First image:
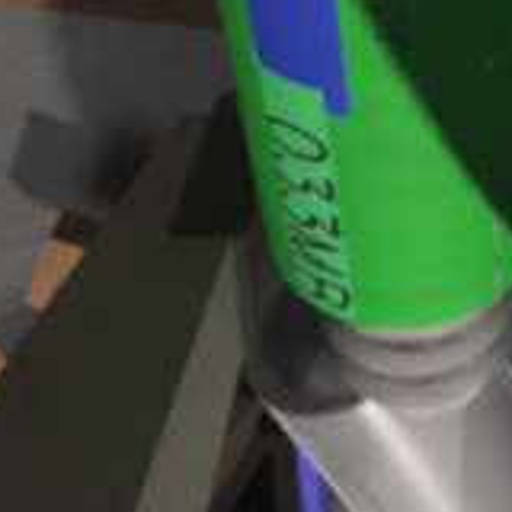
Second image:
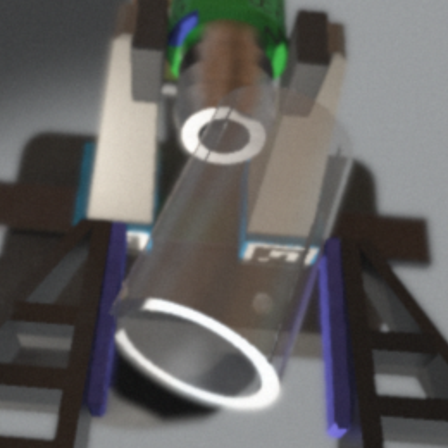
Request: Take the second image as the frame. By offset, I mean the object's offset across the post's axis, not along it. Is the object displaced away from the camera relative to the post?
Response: No
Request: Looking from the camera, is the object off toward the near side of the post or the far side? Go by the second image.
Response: Near side
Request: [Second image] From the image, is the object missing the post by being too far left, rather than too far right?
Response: No
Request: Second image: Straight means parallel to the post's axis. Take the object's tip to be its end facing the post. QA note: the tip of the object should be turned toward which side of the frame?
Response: Left
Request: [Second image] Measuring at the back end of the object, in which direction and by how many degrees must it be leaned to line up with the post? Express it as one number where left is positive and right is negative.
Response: -19°
